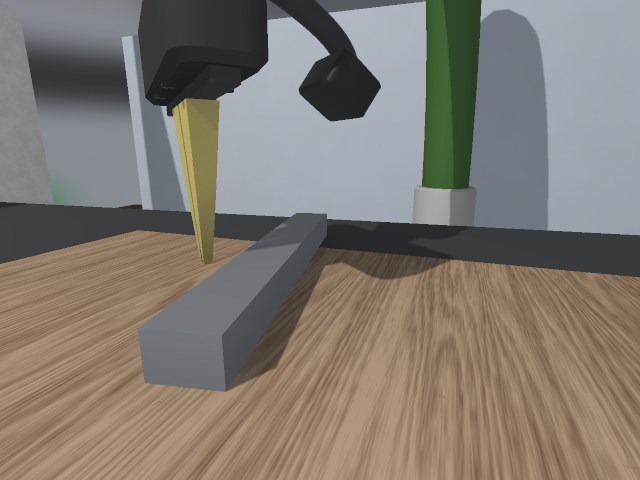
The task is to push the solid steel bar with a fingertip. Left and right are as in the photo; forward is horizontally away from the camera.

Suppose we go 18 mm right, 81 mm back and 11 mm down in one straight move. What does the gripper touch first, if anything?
The solid steel bar
